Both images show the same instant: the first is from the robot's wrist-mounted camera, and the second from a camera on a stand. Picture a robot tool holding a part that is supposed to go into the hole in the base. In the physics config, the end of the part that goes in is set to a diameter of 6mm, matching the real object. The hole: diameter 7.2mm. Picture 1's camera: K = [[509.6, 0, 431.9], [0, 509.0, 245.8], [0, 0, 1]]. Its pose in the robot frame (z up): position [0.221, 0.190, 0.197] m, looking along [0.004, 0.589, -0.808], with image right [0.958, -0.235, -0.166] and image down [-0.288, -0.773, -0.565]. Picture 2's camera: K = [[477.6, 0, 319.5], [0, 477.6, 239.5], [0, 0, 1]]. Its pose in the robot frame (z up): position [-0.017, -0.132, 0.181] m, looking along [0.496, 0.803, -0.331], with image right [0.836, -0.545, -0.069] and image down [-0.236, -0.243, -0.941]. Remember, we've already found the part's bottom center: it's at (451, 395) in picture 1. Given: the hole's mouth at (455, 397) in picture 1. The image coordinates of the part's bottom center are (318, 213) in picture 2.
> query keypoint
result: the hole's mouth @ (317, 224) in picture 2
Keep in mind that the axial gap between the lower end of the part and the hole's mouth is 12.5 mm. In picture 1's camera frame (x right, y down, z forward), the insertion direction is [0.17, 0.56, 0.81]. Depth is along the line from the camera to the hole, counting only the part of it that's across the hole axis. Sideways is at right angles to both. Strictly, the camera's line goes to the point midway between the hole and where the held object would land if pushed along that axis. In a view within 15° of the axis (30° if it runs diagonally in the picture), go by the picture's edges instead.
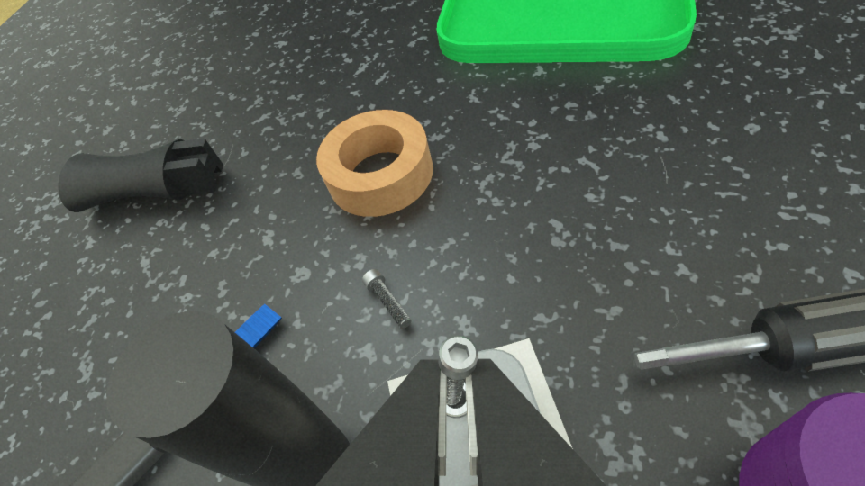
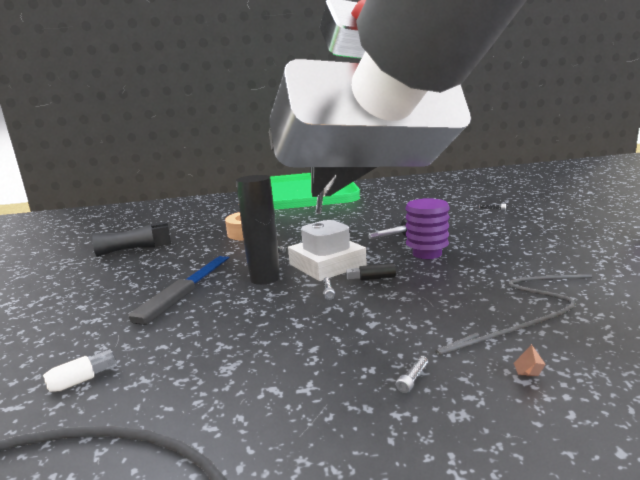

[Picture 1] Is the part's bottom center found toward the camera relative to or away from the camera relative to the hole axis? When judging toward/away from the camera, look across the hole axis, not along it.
Toward
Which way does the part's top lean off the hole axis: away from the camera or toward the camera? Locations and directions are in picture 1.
Toward
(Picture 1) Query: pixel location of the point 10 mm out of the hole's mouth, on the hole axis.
(451, 386)
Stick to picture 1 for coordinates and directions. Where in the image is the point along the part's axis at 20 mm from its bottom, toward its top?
(455, 369)
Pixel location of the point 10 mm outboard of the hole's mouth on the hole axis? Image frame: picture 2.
(317, 214)
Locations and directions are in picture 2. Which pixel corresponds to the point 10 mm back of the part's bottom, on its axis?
(319, 203)
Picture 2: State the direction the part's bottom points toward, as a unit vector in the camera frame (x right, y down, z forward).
[-0.12, 0.95, 0.28]
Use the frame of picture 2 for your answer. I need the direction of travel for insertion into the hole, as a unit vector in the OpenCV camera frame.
[0.07, 0.94, 0.33]
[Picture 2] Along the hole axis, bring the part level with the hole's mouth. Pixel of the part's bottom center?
(319, 225)
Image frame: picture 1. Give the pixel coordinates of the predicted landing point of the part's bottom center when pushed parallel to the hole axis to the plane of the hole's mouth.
(456, 408)
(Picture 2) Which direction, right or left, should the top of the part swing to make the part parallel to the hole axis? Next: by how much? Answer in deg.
11 degrees left
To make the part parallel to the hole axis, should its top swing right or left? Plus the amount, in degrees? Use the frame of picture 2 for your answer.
11 degrees left
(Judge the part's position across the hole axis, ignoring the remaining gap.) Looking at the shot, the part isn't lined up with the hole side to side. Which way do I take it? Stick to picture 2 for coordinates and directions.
Left
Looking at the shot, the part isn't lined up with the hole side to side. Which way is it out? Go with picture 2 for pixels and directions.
Right
